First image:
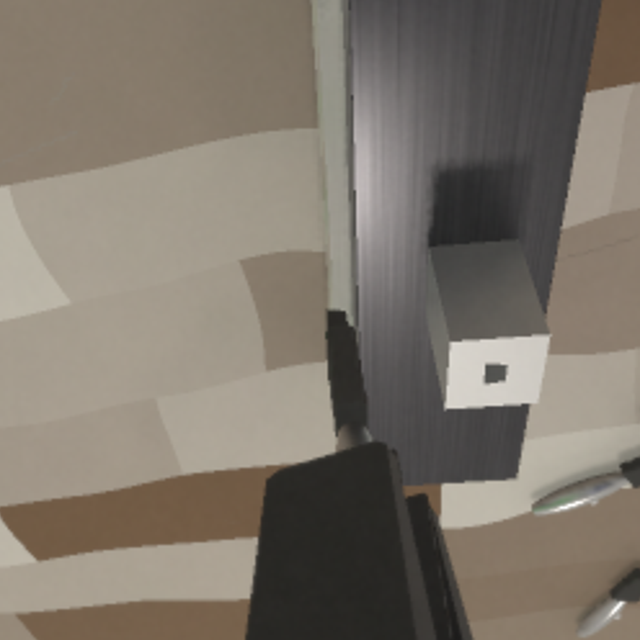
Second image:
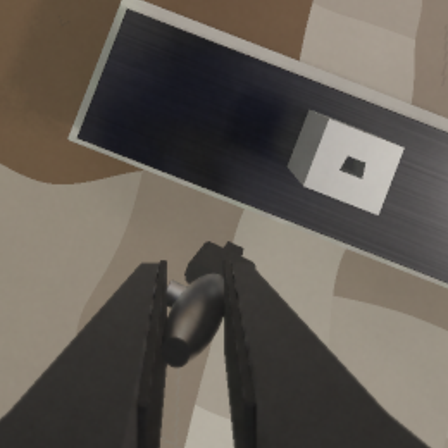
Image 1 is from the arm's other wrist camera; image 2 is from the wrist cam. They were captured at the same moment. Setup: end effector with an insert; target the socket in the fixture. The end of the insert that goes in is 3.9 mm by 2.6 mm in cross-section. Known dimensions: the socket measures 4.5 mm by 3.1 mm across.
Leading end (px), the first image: [336, 320]
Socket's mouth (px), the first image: [495, 373]
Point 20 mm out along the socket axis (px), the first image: [528, 496]
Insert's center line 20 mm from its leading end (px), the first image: [351, 423]
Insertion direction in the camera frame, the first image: [0.00, -0.69, 0.72]
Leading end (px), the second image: [233, 250]
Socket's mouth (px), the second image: [353, 167]
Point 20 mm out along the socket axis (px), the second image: [388, 191]
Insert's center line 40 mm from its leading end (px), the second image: [189, 328]
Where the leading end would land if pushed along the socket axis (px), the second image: [232, 247]
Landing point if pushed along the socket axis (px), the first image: [335, 309]
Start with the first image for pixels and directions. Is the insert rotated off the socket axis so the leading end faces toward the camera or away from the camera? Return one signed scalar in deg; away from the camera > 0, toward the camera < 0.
12
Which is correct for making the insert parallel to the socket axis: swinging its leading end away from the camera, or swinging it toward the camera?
Toward
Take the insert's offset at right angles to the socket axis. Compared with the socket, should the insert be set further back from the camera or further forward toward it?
Further back
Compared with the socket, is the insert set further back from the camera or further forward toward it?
Further forward
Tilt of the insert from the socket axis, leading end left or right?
Left
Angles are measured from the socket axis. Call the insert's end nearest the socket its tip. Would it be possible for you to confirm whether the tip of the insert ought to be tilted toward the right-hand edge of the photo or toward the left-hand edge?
It ought to be tilted toward the right-hand edge.
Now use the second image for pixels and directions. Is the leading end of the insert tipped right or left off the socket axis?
Right
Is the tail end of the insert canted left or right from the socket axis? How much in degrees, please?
Left, 11 degrees
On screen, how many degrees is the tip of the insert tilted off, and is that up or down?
5°, down
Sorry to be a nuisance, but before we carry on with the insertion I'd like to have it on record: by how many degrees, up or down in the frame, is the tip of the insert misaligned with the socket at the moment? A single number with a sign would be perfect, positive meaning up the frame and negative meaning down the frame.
-5°
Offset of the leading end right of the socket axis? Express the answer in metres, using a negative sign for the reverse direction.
-0.022
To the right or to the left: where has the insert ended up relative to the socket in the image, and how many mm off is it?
To the left, 22 mm
